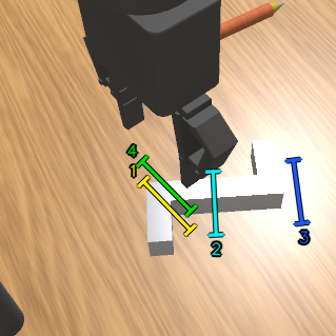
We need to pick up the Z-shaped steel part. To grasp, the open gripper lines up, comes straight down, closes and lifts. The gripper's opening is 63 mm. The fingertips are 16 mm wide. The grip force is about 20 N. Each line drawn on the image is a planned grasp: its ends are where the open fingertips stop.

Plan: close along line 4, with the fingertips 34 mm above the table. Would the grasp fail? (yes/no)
yes
